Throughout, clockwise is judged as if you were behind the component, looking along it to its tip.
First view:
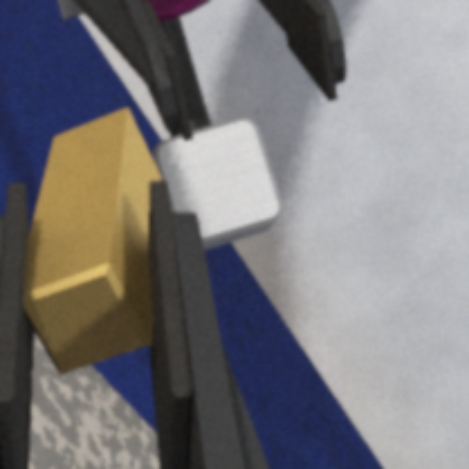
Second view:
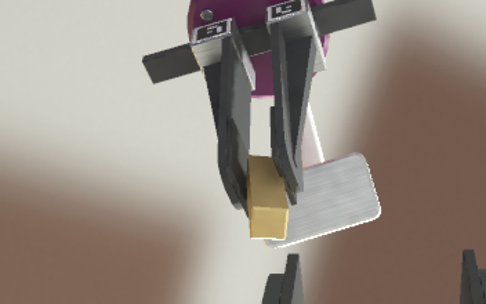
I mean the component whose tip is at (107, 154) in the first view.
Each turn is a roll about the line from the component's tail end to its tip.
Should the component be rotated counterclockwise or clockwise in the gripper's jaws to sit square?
Clockwise
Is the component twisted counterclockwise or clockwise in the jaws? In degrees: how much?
Counterclockwise, 24°
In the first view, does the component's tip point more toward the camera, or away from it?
Away
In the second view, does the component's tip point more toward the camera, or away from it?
Toward
